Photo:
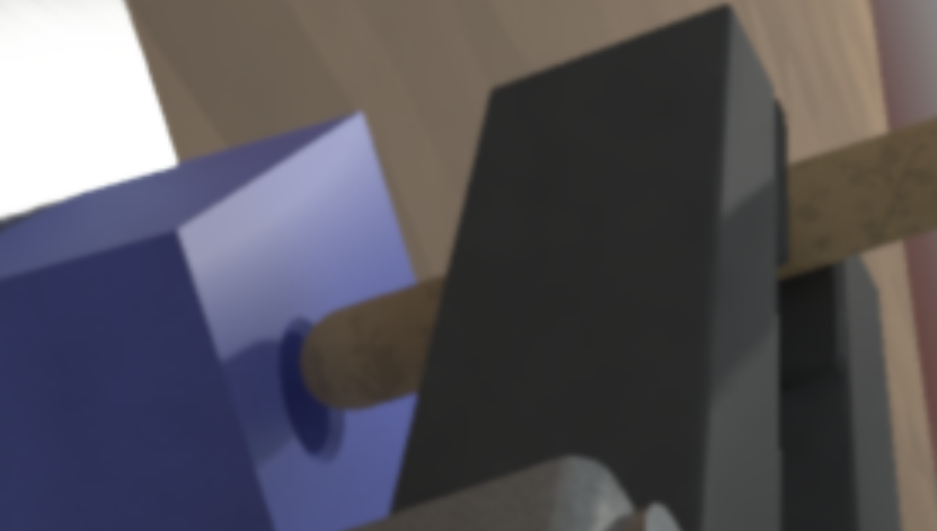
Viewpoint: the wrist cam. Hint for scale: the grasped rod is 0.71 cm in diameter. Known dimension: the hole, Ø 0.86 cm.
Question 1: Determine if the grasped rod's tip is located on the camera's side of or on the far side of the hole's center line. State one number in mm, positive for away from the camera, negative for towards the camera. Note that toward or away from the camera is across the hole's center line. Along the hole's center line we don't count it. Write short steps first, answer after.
Tip at [307, 373], hole at [312, 389]
Gap along the axis ≈ 0.2 mm
Pushed straight in, it lands at [304, 373]
Its miss has a component of 4.5 px towards the camera
Scale that way ≈ 5.93 px/mm
Offset = 4.5 / 5.93 = 0.8 mm
Final answer: -0.8
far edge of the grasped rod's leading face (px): [316, 370]
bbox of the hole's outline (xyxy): [284, 327, 340, 452]
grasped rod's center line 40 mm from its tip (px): [860, 197]
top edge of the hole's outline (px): [299, 327]
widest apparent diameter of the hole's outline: 126 px
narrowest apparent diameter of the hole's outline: 51 px
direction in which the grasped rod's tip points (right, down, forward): [-0.95, 0.31, 0.09]
